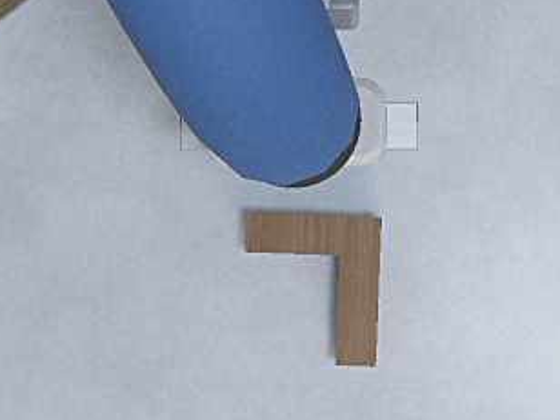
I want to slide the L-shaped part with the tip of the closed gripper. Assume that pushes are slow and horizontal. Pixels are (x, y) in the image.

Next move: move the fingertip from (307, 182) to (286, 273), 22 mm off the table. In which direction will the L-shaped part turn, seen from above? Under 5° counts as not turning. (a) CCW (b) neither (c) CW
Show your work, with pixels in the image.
In the image, it goes mostly down.
The center of mass is at (333, 268).
The push's line passes left of the center of mass.
Pushing down, left of the center of mass, turns it counterclockwise.
Answer: a
